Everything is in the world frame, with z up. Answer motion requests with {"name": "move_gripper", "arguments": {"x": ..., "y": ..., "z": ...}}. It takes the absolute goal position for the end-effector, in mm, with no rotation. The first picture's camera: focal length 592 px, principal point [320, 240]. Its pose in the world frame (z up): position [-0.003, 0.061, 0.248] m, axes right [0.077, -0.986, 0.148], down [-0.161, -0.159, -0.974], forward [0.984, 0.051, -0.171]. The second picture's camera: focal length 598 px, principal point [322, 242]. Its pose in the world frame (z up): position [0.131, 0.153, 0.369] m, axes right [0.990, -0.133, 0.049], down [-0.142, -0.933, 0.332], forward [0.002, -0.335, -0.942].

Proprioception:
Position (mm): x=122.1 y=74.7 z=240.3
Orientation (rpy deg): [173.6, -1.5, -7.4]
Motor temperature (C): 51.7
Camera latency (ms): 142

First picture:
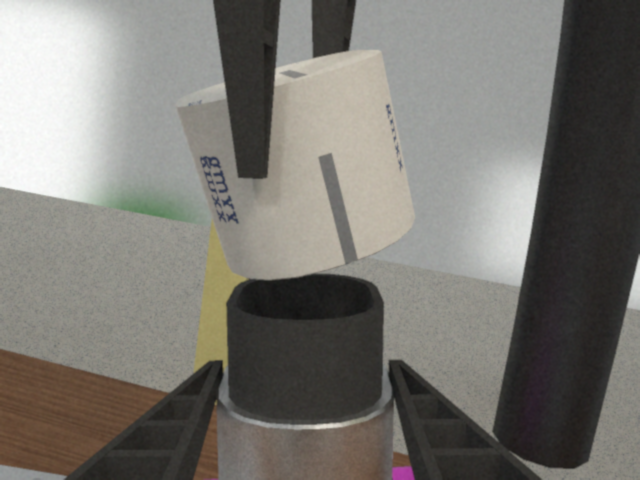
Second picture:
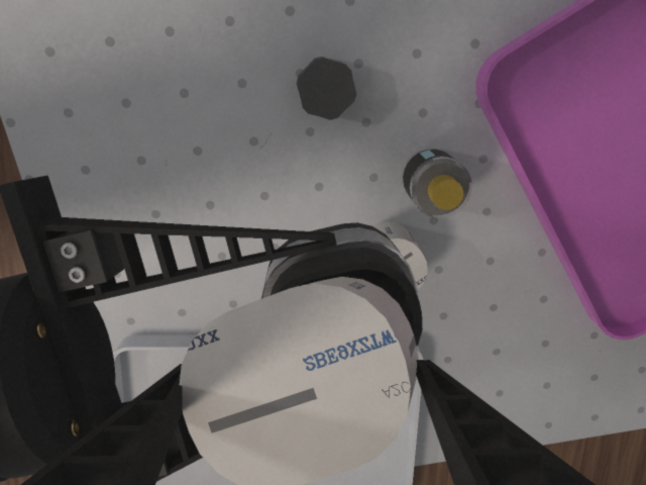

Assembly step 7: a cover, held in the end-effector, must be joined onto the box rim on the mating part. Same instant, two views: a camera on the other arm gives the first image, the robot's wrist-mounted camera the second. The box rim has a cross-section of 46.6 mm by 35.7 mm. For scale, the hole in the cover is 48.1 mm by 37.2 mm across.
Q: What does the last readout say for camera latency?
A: 142 ms
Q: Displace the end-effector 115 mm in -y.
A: {"name": "move_gripper", "arguments": {"x": 122.1, "y": -40.3, "z": 240.3}}
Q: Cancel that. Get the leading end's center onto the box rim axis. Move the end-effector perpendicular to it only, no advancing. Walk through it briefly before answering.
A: Now at x=122.1 y=74.7 z=240.3
Move by x=7.4 y=2.8 z=-0.4
x: 122.1 + 7.4 = 129.5
y: 74.7 + 2.8 = 77.5
z: 240.3 - 0.4 = 239.9
Answer: {"name": "move_gripper", "arguments": {"x": 129.5, "y": 77.5, "z": 239.9}}
